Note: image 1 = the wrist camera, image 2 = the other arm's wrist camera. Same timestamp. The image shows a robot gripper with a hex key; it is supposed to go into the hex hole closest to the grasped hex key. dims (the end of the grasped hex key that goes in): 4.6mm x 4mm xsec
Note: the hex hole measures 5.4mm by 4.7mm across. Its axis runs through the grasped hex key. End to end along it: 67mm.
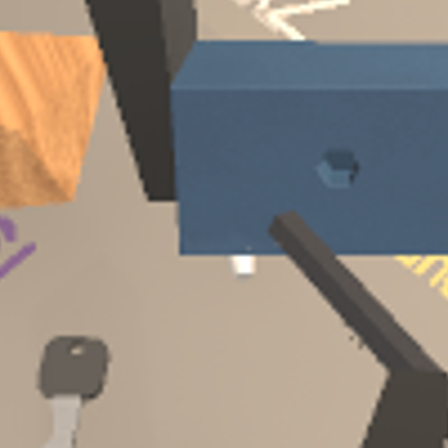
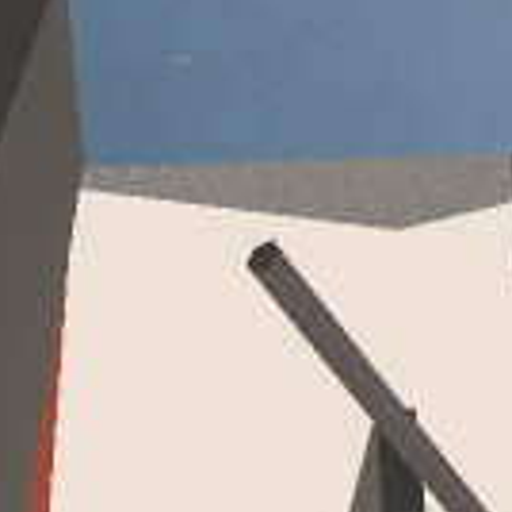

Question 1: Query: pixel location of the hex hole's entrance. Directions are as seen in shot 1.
(338, 167)
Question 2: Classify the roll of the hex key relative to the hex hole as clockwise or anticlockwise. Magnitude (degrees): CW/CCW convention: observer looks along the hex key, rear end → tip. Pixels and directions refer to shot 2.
Hard to tell from this view: somewhere between 14° clockwise and 19° anticlockwise. A closer look or another angle would help.
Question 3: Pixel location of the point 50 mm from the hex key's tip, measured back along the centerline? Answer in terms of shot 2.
(458, 501)
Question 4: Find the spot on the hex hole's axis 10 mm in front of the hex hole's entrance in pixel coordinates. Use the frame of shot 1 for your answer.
(333, 196)
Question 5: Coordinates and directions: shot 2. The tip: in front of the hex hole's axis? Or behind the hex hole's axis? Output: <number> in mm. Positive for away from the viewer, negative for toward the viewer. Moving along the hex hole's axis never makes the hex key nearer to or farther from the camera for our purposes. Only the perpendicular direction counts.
-0.3
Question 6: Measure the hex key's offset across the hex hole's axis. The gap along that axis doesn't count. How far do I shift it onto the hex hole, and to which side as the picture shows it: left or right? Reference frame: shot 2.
5.0 mm to the right
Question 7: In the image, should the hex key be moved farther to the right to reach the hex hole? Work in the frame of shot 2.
Yes
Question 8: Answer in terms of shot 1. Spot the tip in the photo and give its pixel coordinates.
(284, 226)
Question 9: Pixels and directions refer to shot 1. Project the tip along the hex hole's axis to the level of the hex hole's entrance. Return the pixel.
(300, 163)
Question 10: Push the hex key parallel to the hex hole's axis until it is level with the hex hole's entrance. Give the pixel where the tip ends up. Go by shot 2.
(254, 98)
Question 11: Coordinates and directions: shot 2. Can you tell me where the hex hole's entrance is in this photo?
(301, 93)
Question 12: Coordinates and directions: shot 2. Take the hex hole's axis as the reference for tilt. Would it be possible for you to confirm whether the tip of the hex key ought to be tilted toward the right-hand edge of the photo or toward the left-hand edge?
It ought to be tilted toward the right-hand edge.
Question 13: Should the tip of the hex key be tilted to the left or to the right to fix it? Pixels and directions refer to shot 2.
The tip should be tilted to the right.
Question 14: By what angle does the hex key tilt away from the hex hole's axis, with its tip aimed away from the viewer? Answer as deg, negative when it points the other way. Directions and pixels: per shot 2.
-4
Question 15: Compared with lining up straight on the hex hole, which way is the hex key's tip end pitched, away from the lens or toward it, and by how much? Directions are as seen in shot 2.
Toward the lens, 4°
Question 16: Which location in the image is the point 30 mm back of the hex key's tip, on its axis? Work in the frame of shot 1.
(400, 355)
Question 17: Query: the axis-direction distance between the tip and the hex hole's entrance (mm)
20.8 mm
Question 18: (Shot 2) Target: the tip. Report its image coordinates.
(262, 255)
